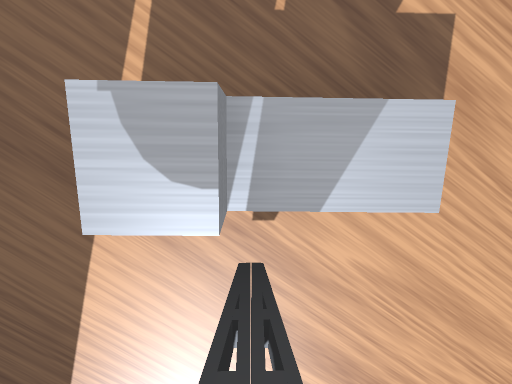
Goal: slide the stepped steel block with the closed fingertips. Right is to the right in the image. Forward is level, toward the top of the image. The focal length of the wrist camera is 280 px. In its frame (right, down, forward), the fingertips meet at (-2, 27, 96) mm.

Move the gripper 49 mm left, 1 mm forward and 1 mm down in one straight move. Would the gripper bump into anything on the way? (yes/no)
no
